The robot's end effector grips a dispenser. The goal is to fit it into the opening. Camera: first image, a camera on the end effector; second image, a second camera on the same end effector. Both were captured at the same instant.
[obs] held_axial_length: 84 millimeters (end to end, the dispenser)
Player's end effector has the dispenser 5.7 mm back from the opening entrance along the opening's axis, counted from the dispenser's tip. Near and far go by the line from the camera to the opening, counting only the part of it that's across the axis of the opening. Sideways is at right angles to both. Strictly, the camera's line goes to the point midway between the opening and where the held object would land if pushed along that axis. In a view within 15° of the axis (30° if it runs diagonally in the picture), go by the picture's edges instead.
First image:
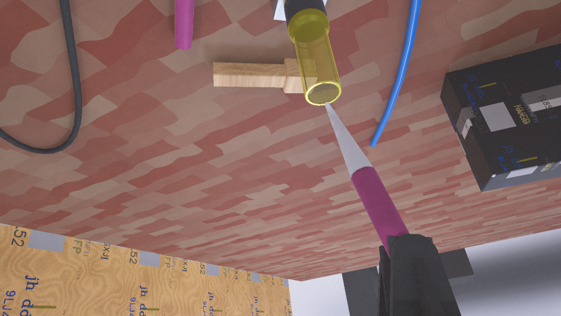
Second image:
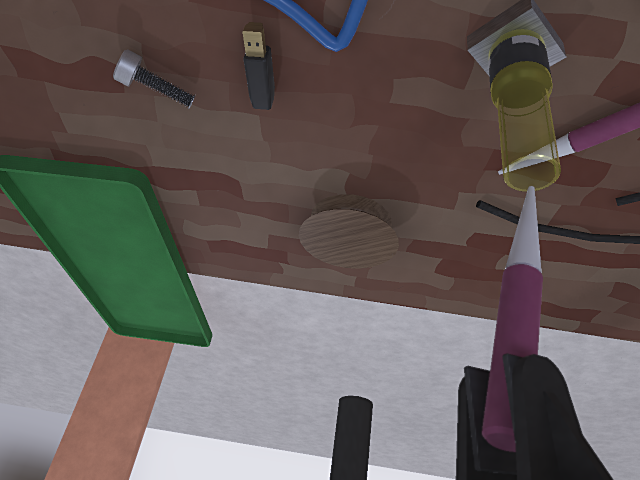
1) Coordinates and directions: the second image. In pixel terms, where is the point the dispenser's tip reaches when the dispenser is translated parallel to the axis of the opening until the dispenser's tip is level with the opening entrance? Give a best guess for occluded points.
(529, 175)

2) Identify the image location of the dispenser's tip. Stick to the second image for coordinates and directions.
(531, 188)

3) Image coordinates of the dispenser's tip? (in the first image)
(326, 103)

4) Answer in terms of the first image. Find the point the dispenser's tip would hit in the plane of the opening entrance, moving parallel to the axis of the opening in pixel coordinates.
(324, 93)

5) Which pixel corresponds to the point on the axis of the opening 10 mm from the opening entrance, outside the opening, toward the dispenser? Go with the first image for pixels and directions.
(327, 111)

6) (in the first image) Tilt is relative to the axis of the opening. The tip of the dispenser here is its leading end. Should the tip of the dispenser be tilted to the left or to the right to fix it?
The tip should be tilted to the right.

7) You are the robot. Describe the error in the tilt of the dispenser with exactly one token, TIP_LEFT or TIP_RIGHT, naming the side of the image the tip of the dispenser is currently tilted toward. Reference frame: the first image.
TIP_LEFT

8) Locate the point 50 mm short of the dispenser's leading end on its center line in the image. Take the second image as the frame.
(518, 315)

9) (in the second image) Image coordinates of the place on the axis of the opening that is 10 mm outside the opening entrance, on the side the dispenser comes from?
(534, 198)

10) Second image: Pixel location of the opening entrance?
(531, 174)

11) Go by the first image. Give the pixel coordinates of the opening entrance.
(323, 94)

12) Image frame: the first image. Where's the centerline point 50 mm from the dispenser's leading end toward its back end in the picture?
(377, 203)

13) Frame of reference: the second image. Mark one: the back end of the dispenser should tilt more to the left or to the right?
right

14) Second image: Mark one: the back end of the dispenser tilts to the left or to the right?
left
